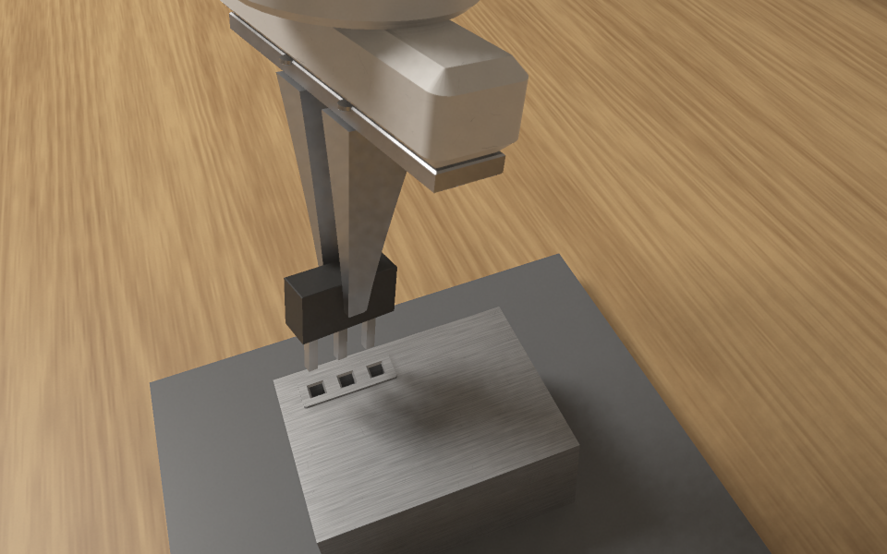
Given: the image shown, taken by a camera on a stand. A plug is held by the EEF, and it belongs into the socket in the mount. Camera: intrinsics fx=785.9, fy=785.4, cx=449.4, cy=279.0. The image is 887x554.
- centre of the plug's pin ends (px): [340, 356]
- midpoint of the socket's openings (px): [346, 379]
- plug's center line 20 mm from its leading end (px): [340, 314]
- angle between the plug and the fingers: 0 deg
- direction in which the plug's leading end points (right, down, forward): [-0.10, 0.79, 0.60]
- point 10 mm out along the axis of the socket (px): [342, 363]
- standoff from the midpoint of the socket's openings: 15.1 mm
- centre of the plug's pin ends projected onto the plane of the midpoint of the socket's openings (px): [346, 380]
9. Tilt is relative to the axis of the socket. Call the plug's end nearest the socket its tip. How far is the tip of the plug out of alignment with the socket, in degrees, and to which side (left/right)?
12 degrees, left
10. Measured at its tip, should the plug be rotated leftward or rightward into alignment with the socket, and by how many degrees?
Rightward, 12°
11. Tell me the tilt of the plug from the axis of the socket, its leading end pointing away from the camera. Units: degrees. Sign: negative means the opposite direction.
-5
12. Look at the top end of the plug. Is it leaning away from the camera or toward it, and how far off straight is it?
Away from the camera, 5 degrees
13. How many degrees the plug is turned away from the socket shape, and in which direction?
16° counterclockwise
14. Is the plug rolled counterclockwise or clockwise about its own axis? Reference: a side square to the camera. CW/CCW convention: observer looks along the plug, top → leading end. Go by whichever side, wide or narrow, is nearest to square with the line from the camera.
counterclockwise
